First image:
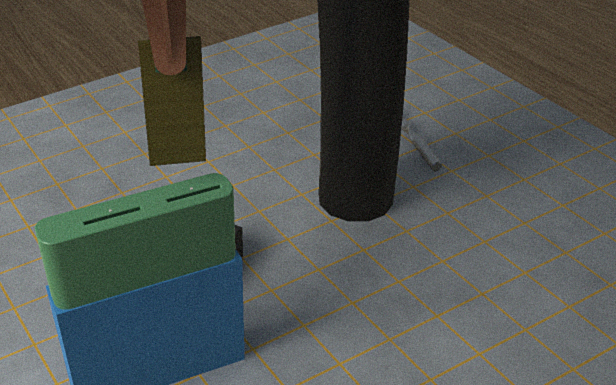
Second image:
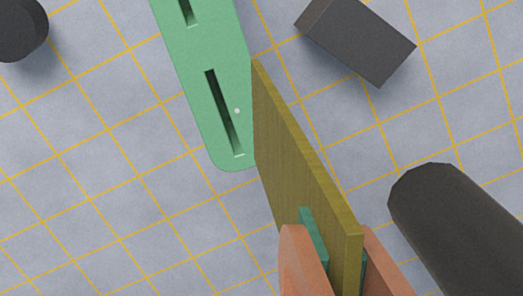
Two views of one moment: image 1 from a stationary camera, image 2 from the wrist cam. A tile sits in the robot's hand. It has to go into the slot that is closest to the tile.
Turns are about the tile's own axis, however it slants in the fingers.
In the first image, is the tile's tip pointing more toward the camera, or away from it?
away
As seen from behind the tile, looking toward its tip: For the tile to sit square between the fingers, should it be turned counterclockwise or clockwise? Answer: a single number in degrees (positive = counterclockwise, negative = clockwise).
-4
